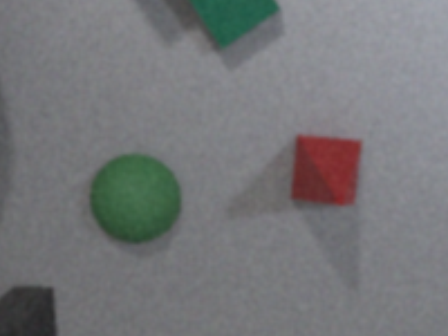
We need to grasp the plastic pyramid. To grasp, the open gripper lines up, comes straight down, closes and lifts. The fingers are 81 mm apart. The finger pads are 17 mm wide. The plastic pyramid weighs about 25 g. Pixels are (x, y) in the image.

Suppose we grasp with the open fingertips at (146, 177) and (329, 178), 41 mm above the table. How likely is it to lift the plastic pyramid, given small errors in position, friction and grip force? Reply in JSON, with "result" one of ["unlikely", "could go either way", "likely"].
{"result": "unlikely"}
